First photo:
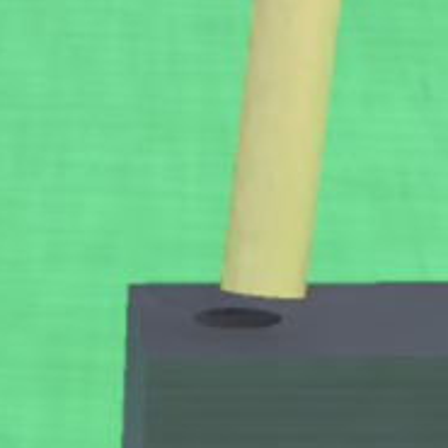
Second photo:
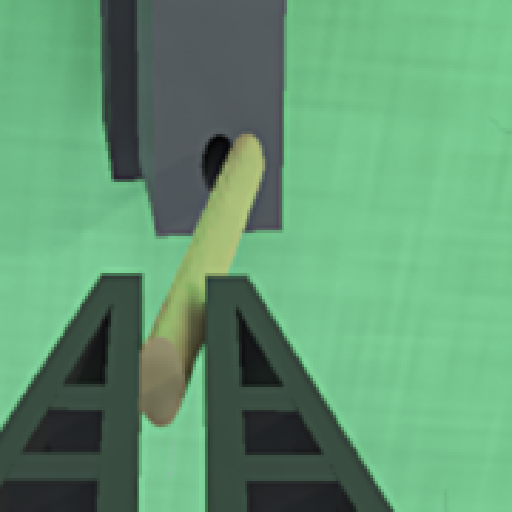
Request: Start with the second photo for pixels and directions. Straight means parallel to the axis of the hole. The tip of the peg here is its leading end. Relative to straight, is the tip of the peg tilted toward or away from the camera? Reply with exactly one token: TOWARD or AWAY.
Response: AWAY

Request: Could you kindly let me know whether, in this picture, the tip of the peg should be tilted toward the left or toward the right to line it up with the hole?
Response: The tip should be tilted toward the left.

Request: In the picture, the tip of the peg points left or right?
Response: right

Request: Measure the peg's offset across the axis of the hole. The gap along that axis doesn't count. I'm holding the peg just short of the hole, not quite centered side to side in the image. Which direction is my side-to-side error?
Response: Rightward.

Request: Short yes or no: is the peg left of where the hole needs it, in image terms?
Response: No

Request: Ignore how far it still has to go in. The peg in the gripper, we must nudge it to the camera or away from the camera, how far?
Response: Away from the camera, 0.8 mm.

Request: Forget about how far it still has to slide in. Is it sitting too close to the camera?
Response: Yes
